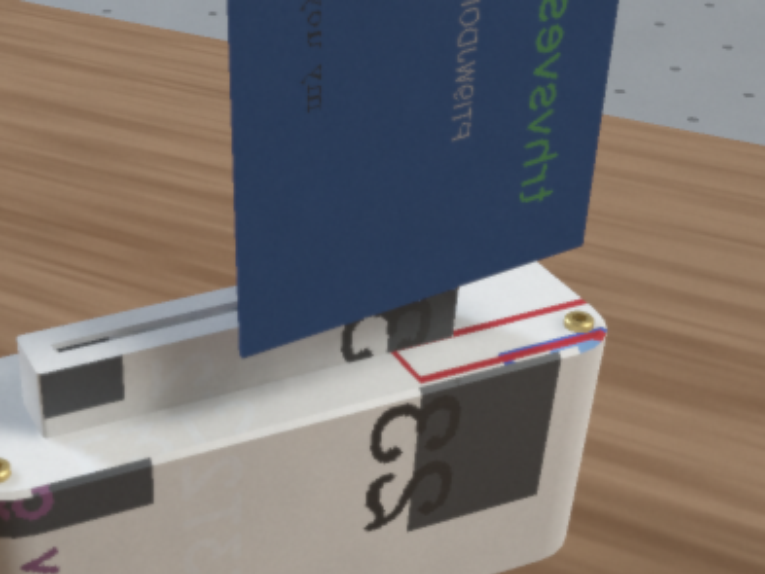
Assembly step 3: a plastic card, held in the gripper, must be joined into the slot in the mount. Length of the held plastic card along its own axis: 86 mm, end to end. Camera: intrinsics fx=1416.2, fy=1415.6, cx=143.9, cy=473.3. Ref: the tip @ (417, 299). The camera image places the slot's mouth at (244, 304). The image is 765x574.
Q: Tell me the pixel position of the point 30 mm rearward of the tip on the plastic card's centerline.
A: (430, 92)
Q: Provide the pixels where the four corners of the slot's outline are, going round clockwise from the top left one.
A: (63, 343), (409, 263), (413, 267), (66, 348)
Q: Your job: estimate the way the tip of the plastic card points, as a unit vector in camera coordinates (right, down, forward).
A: [0.07, 0.76, 0.64]
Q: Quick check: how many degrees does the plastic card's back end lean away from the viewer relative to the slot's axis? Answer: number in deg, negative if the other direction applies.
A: -2
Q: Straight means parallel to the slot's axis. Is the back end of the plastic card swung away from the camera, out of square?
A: No
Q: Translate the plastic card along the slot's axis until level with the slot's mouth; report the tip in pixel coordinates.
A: (416, 308)
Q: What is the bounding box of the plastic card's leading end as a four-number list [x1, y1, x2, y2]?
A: [248, 246, 574, 357]
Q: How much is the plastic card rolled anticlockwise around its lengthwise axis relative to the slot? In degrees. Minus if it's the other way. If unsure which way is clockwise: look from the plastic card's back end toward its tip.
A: 4
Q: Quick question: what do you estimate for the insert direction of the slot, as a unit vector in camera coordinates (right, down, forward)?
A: [0.03, 0.78, 0.62]
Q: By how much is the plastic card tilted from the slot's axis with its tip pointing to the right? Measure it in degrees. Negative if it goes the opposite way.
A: 2
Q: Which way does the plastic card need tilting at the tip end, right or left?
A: Left
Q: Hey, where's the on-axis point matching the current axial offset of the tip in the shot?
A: (244, 295)
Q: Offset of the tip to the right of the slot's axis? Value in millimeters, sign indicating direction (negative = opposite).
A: 23.4
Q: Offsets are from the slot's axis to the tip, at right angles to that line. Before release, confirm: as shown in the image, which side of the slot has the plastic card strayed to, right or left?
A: Right
